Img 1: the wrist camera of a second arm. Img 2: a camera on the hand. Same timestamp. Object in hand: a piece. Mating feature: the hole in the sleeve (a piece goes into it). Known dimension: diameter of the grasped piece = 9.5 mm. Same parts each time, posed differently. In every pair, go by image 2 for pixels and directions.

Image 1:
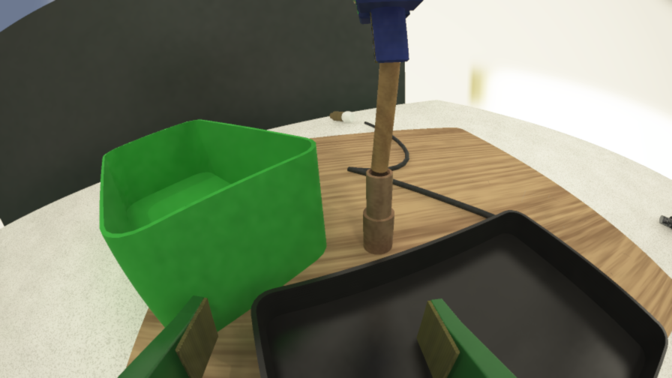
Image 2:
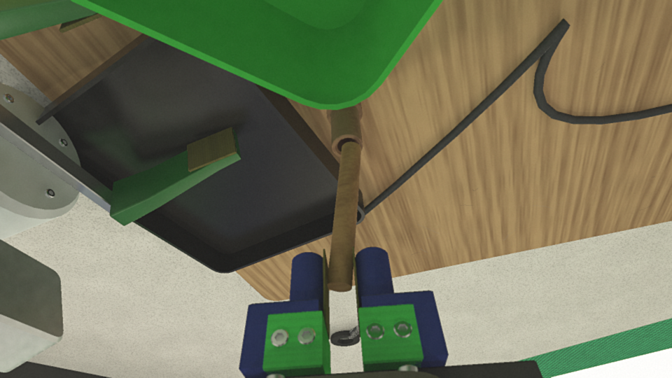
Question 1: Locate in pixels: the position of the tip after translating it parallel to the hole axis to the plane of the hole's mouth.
(351,146)
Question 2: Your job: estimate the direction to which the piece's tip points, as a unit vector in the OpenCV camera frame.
[0.09, -0.79, 0.60]

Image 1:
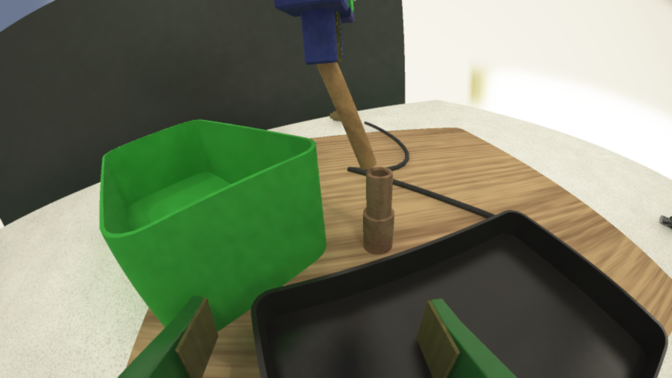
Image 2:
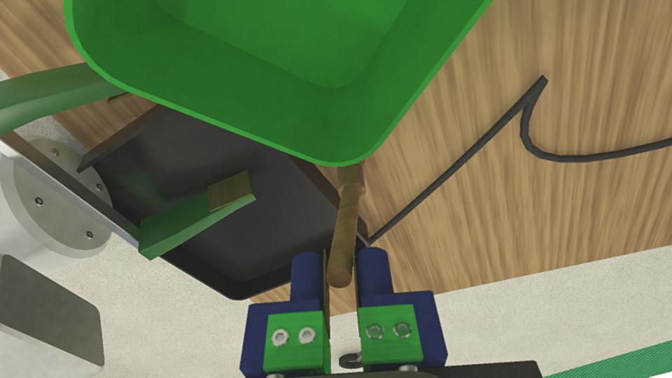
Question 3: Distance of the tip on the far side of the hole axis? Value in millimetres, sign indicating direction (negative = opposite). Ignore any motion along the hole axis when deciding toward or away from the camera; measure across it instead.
-6.0
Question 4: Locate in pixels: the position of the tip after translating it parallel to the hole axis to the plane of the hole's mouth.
(351,184)
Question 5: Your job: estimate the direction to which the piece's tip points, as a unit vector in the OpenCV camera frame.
[0.10, -0.45, 0.89]

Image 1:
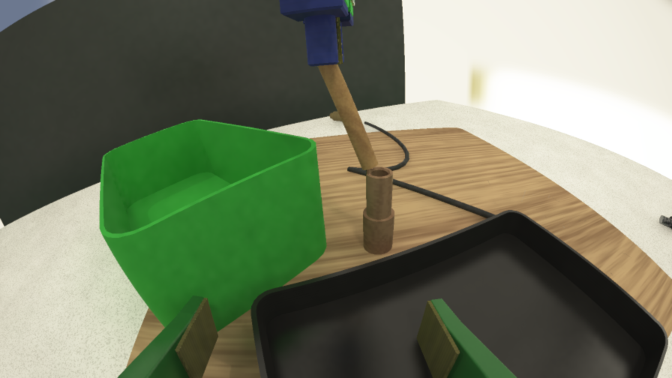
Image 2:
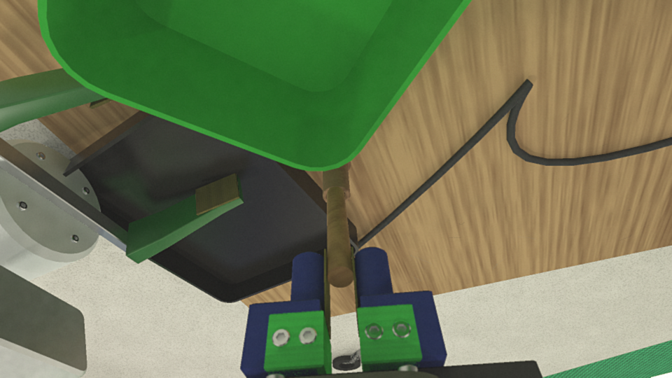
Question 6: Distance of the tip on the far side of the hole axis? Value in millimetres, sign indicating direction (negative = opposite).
-5.1
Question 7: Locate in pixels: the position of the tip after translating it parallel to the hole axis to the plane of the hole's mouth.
(335,189)
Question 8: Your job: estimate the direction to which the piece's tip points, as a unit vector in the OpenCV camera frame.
[-0.03, -0.41, 0.91]

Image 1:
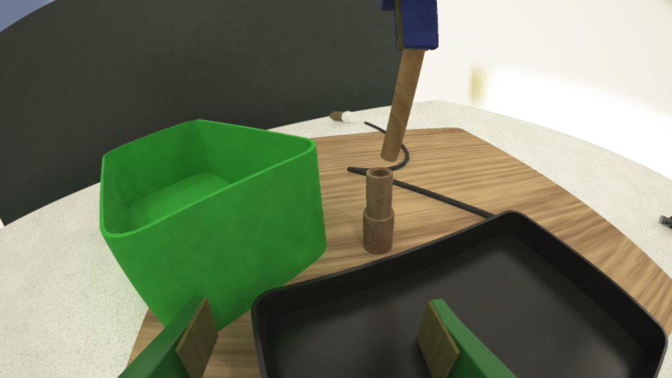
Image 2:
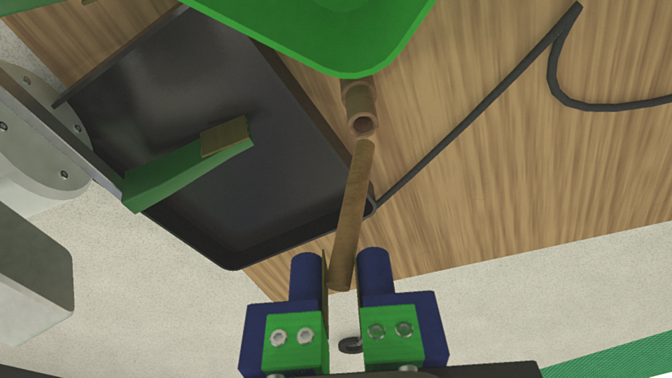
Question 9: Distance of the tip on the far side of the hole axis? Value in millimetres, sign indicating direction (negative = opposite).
5.1
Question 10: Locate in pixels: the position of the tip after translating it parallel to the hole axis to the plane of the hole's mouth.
(363,134)
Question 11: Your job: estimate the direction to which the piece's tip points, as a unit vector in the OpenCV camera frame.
[0.19, -0.81, 0.55]

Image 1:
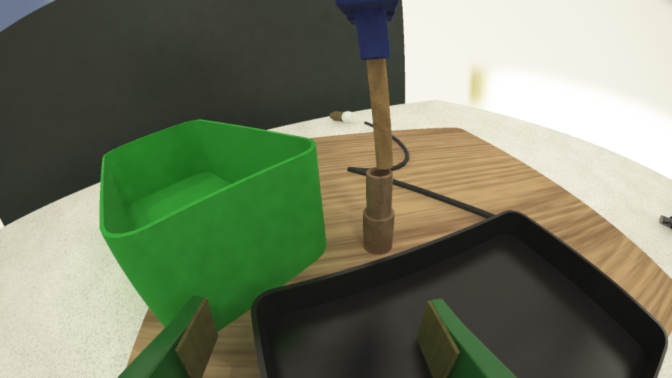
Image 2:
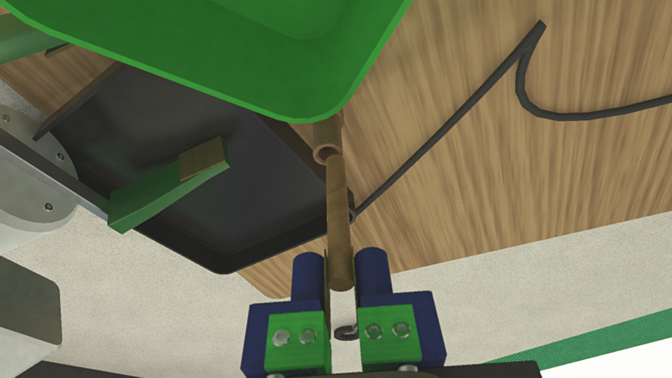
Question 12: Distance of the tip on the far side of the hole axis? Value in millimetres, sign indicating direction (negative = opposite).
2.8
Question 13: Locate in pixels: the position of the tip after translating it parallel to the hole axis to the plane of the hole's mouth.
(335,158)
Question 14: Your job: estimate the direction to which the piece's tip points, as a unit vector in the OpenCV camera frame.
[-0.03, -0.70, 0.72]
